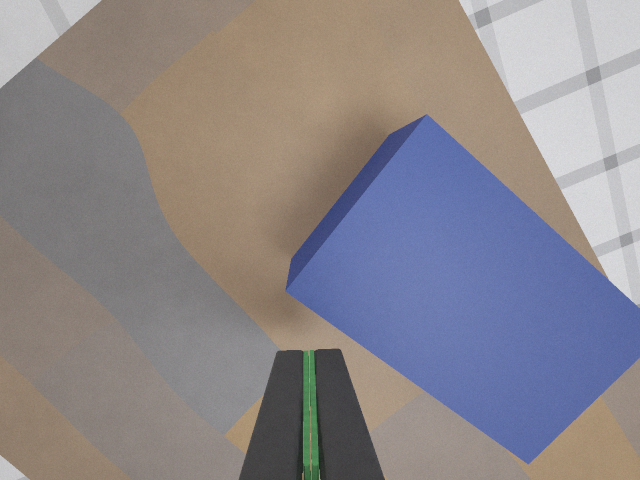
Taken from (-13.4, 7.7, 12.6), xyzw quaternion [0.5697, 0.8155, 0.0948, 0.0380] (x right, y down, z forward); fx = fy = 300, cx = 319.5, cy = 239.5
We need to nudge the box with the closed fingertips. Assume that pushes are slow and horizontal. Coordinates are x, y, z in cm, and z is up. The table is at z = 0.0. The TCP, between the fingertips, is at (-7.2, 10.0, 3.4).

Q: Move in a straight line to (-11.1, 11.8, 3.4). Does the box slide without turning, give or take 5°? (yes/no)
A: no

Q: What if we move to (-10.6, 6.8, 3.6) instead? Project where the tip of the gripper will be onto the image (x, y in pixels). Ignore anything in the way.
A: (248, 257)

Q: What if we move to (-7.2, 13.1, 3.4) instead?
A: (389, 400)

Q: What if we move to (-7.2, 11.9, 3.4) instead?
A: (358, 391)
